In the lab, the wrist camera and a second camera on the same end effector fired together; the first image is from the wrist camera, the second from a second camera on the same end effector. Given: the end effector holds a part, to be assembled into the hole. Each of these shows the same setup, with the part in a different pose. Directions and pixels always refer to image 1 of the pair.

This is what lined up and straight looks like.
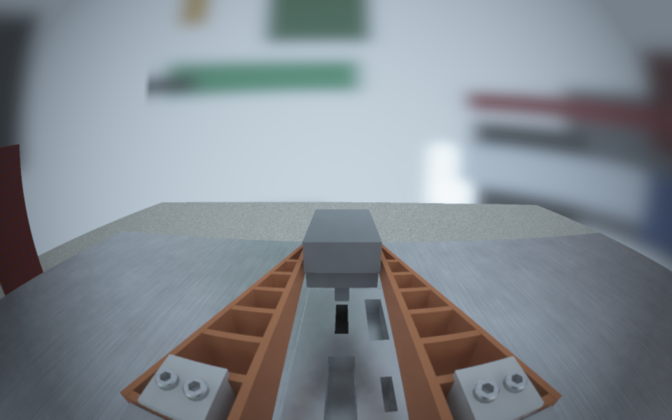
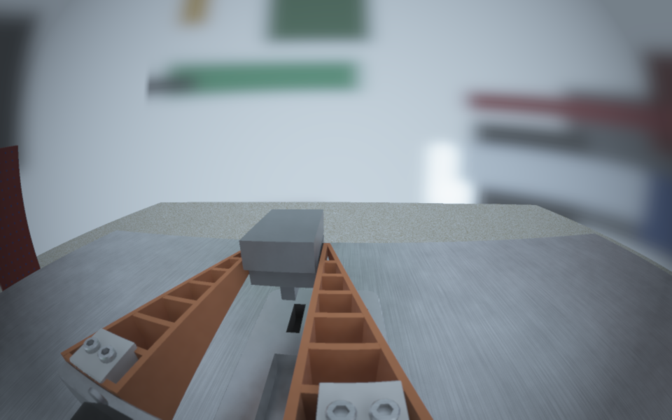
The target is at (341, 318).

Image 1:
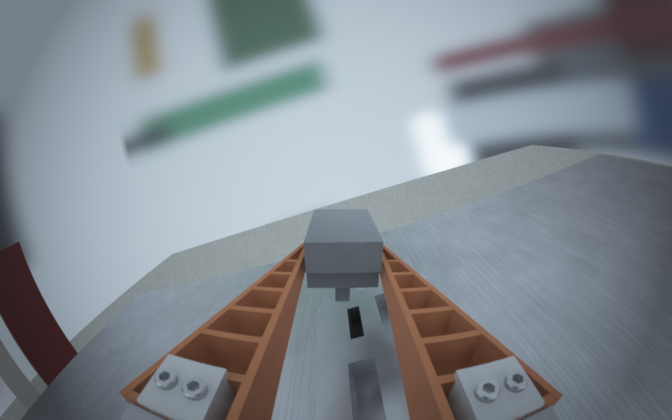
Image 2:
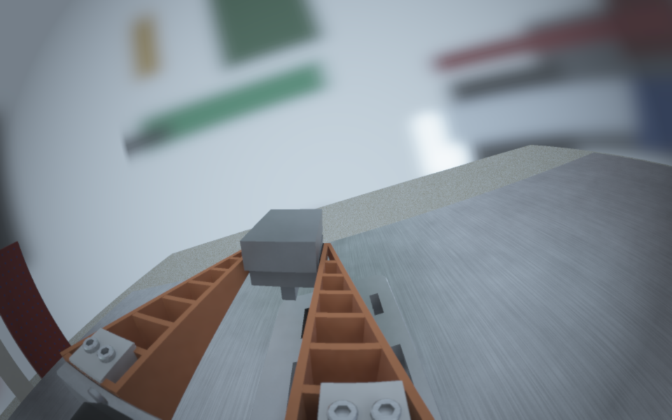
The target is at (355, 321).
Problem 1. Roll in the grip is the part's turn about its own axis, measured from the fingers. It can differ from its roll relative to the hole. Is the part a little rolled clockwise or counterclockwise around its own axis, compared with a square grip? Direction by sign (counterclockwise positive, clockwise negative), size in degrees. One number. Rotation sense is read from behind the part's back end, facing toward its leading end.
2
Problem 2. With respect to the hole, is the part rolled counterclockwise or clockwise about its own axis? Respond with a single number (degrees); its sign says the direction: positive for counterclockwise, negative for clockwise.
-1
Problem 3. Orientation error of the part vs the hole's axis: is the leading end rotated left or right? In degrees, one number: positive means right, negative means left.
-17

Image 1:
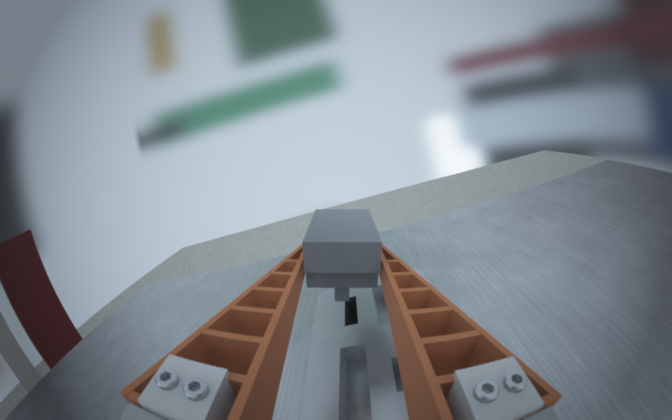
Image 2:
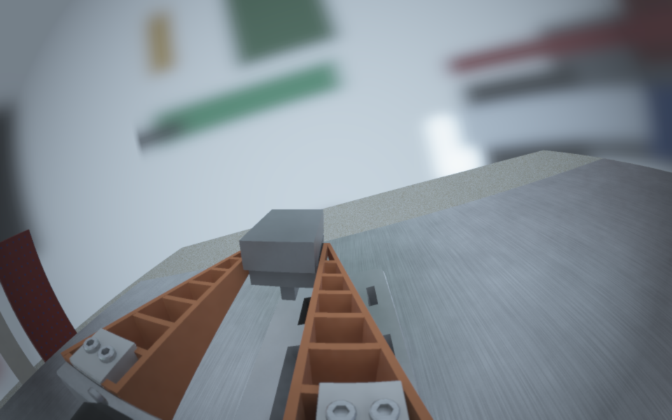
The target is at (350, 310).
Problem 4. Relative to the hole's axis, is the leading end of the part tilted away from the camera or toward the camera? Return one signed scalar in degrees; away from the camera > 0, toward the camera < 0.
3
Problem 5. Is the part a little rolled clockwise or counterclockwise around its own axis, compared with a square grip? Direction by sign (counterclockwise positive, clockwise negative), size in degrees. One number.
0
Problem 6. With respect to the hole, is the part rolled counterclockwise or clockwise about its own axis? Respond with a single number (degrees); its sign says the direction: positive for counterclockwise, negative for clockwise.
0
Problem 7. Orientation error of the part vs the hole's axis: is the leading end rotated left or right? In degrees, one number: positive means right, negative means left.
-16

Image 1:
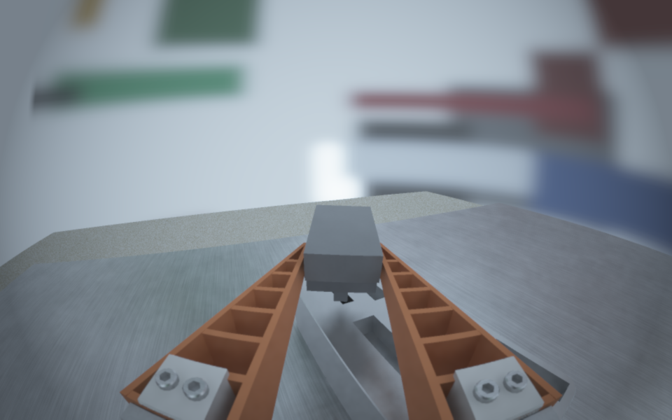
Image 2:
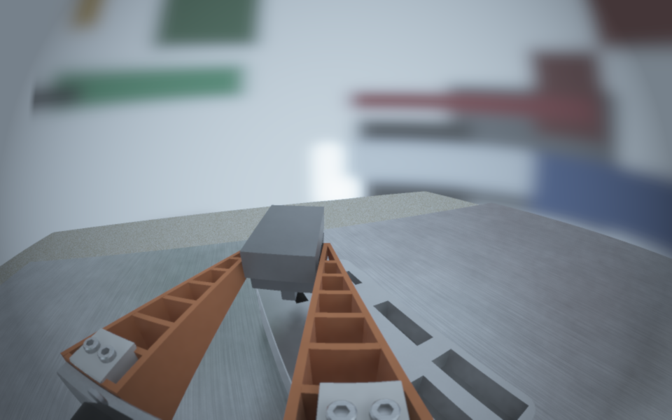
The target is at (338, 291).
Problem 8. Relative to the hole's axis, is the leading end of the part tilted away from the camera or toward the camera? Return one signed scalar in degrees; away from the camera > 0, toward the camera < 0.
9
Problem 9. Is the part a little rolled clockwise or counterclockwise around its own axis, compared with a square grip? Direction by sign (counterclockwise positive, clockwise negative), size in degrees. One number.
0
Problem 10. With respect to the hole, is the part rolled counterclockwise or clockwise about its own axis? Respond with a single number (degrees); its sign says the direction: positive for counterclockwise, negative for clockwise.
-27
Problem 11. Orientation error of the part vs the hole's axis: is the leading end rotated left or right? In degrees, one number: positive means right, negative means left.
-2

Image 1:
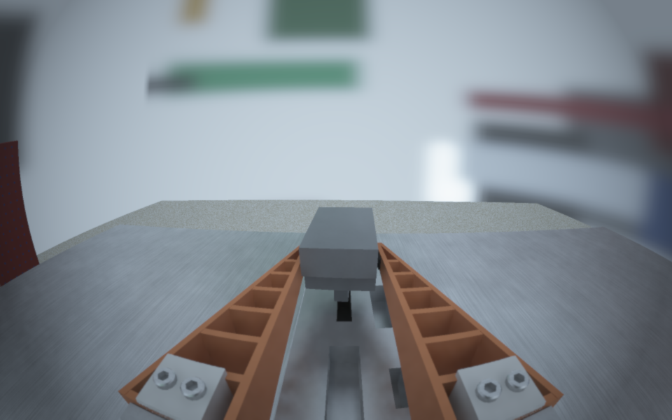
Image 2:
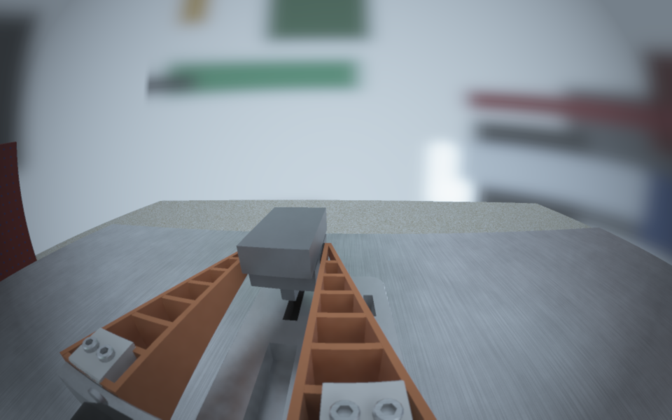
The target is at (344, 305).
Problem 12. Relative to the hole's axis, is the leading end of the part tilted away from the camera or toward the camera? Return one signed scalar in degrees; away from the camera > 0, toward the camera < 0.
4
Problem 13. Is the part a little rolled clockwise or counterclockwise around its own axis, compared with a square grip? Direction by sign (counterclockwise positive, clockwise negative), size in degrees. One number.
-4
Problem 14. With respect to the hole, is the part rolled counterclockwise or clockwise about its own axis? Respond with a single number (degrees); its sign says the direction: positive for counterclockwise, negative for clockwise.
-4
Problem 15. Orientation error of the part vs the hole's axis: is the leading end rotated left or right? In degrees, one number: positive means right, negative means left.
1
